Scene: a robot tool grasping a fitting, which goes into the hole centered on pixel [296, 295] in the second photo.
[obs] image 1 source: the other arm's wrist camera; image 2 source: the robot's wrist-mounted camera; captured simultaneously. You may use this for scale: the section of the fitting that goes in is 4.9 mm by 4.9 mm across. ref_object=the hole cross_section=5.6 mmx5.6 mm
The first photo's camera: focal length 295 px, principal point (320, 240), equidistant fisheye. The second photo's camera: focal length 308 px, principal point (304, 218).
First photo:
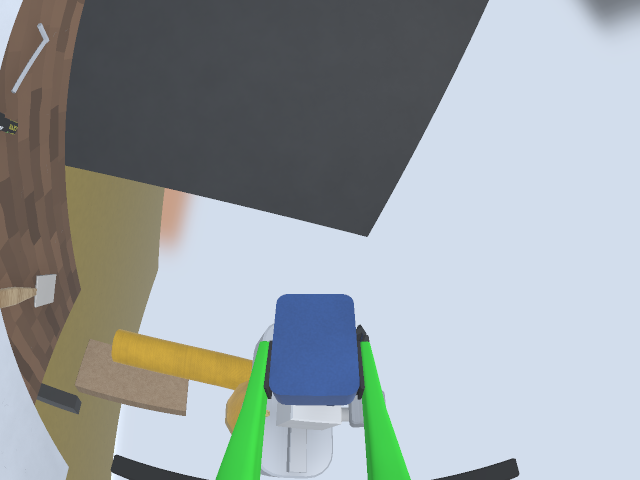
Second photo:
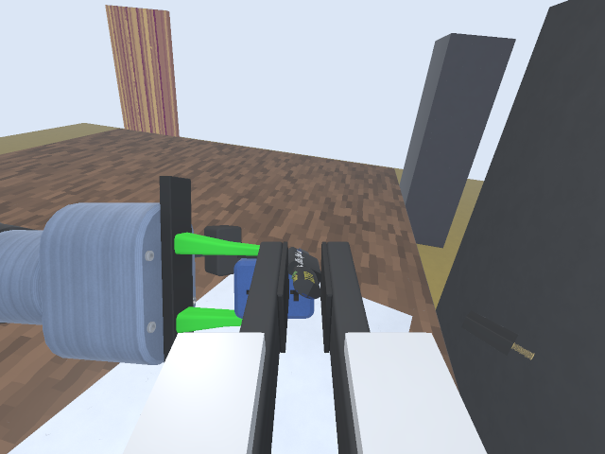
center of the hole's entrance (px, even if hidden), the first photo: (309, 334)
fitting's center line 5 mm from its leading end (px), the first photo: (357, 336)
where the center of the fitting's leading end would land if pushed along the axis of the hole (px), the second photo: (301, 253)

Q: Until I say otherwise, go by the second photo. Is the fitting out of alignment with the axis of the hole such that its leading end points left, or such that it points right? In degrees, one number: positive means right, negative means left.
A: -1.8

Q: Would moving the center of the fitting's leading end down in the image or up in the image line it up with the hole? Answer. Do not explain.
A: down

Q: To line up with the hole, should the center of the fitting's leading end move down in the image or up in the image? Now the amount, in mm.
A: 20.0 mm down
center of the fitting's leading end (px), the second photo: (301, 254)

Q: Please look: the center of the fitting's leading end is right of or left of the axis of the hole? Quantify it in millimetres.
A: 2.6 mm right

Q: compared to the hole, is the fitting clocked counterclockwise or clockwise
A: clockwise

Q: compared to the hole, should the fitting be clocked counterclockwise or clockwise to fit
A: counterclockwise
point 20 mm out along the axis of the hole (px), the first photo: (311, 353)
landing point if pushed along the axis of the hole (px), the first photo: (359, 328)
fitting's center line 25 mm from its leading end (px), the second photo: (303, 266)

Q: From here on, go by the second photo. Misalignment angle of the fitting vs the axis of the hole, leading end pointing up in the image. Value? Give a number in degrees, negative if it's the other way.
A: 0.6

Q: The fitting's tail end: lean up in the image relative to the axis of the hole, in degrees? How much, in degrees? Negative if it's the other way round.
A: -0.6
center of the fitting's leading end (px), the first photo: (358, 331)

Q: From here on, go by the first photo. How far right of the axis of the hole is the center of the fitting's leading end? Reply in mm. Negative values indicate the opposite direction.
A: 19.6
